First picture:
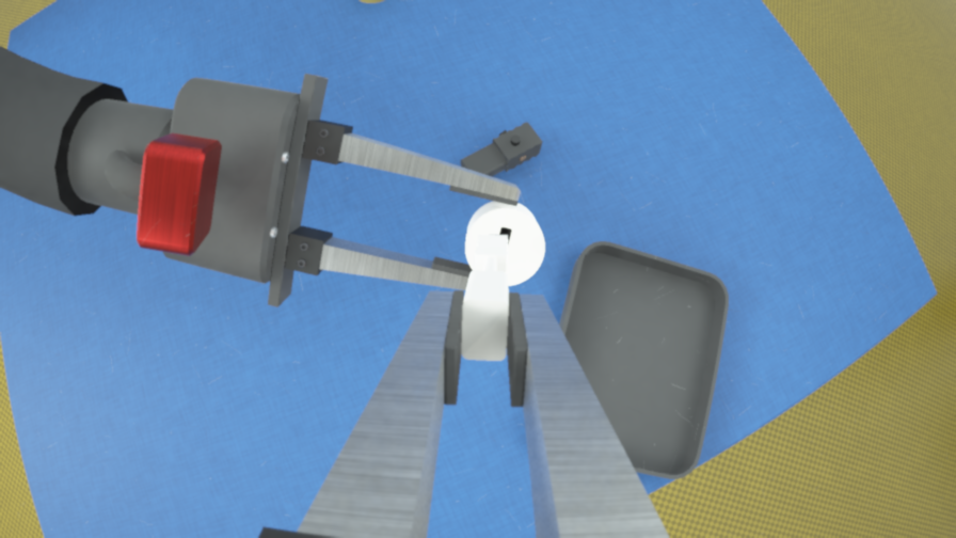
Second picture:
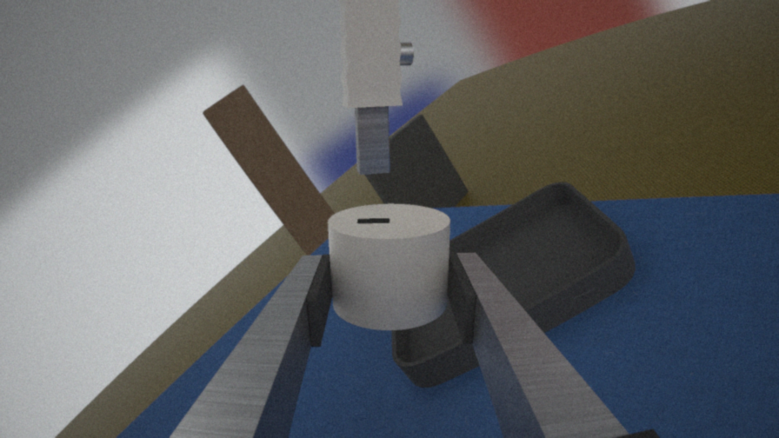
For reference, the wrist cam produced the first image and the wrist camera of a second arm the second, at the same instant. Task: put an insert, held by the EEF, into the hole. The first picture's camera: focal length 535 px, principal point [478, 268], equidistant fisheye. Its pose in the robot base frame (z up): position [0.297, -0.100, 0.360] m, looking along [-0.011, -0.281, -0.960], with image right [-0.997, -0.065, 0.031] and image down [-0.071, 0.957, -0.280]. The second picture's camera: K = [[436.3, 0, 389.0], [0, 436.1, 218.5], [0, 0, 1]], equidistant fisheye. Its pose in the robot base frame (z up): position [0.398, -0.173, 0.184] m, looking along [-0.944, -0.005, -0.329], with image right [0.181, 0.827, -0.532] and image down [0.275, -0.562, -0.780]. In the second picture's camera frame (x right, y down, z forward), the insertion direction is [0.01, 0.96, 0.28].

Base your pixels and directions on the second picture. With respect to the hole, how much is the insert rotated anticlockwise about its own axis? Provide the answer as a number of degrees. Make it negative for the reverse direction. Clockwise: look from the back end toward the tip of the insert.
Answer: 12
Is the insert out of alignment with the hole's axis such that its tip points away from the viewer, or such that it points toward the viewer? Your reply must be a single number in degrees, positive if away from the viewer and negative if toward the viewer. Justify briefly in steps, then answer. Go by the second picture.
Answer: If it were straight, the insert would be seen about 80° from end-on
It's seen about 77° from end-on
Its back end leans 80 - 77 = 3° toward the viewer, so its tip points away from the viewer
Final answer: 3
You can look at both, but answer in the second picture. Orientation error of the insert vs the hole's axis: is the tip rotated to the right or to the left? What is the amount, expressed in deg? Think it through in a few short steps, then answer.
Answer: Tip at [373, 172]
30 mm back along its center line: [369, 53]
If it were straight, that would be at [371, 54]
The difference has a component of 1.9 px to the left
At about 4.07 px/mm, that's 1.9 / 4.07 = 0.5 mm
Its back end leans asin(0.5 / 30) = 1° that way, so its tip points to the right
Final answer: 1° right
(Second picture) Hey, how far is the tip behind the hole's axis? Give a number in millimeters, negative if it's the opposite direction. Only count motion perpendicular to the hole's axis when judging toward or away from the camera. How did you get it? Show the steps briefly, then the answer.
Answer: The second picture: tip at [373, 172], hole at [373, 220]
The first picture: tip at [493, 243], hole at [504, 237]
Let g be the gap along the axis, d the offset away from the second picture's camera, and s the offset to the right in the second picture
s ≈ 0.2 mm
In the second picture it looks 12.4 mm out along the axis: 0.96 g + 0.28 d = 12.4
In the first picture it looks -4.7 mm across the axis (right is positive): 0.92 d - 0.39 s = -4.7
Solving: g = 14.4 mm, d = -5.0 mm
Final answer: -5.0
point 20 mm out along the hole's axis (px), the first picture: [506, 248]
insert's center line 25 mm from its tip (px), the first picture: [492, 257]
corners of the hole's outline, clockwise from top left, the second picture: [357, 218], [389, 218], [390, 223], [356, 223]
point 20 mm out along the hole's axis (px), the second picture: [372, 148]
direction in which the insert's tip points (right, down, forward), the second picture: [0.02, 0.95, 0.32]
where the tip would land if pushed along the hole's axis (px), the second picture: [374, 226]
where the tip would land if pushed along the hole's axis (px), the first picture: [492, 235]
